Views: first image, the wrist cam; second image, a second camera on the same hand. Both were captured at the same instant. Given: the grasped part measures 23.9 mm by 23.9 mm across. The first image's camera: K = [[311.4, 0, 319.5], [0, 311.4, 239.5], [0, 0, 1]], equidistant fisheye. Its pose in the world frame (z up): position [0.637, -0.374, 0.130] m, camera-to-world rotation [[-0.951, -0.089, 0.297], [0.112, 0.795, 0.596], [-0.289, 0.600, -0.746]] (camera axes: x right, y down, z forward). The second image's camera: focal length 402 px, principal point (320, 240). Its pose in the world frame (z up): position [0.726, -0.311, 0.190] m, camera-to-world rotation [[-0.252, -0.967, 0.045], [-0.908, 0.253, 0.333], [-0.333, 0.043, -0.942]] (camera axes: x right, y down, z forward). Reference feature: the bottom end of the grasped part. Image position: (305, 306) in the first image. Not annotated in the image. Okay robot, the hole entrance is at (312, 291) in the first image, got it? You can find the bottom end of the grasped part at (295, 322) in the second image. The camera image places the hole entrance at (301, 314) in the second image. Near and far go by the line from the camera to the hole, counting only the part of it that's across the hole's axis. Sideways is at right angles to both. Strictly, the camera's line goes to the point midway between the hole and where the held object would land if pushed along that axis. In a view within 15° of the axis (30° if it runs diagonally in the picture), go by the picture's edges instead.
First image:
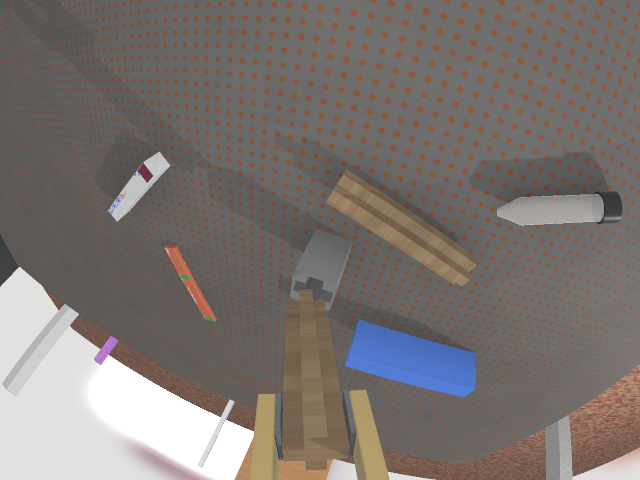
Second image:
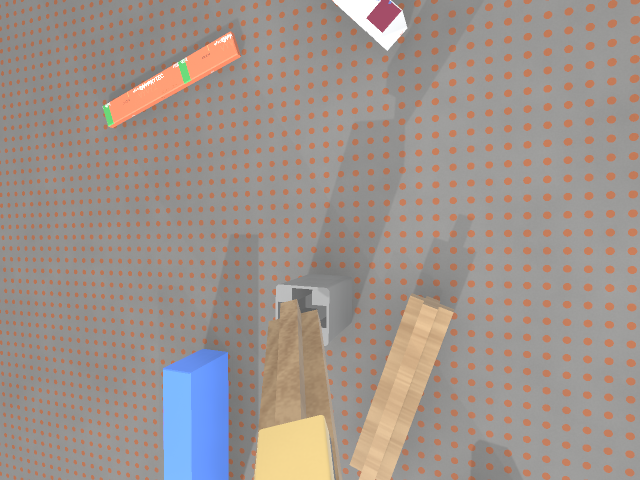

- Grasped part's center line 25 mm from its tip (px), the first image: (307, 328)
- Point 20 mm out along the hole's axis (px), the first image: (302, 313)
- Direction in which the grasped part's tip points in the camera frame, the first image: [-0.07, -0.33, 0.94]
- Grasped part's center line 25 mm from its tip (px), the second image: (295, 352)
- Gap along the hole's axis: 0.0154 m
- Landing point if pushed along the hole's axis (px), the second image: (306, 315)
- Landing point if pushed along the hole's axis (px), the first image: (313, 289)
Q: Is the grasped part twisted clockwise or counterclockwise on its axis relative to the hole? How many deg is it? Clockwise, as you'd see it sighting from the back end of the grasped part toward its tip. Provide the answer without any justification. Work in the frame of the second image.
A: 12 degrees counterclockwise
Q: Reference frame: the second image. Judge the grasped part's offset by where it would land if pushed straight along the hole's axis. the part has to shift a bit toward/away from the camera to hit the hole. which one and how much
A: away, 2.3 mm
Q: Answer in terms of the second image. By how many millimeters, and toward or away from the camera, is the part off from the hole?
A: 2.3 mm toward the camera.
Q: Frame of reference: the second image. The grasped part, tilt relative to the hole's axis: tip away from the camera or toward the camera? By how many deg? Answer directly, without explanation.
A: 11 degrees away
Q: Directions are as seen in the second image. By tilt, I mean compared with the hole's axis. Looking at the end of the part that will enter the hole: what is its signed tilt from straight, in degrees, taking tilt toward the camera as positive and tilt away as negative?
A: -11°
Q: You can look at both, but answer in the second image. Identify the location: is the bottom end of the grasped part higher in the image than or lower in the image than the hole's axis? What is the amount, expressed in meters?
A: 0.0017 m lower
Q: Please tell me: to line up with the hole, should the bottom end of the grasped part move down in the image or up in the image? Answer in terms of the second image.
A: Up
